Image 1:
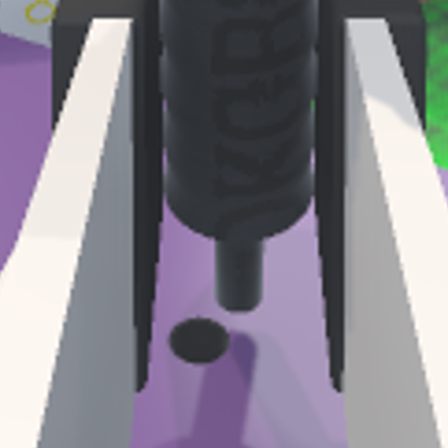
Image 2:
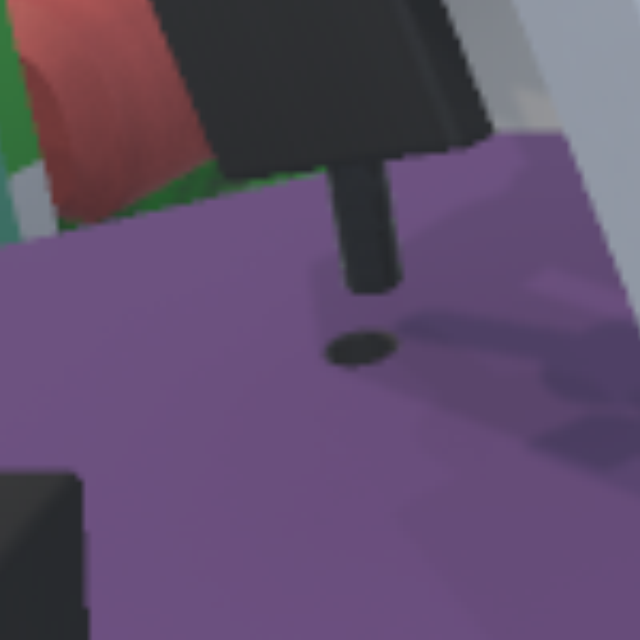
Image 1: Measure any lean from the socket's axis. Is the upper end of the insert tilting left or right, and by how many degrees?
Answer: Left, 2 degrees

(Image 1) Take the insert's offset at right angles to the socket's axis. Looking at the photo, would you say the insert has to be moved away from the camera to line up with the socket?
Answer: No

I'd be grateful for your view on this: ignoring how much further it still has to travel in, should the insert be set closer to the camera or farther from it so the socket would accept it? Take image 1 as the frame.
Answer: closer

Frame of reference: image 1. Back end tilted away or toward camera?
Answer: toward

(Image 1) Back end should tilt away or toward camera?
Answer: away

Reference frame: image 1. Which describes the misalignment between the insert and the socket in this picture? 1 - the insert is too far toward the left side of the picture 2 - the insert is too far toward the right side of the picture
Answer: 2

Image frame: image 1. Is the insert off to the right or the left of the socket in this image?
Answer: The right
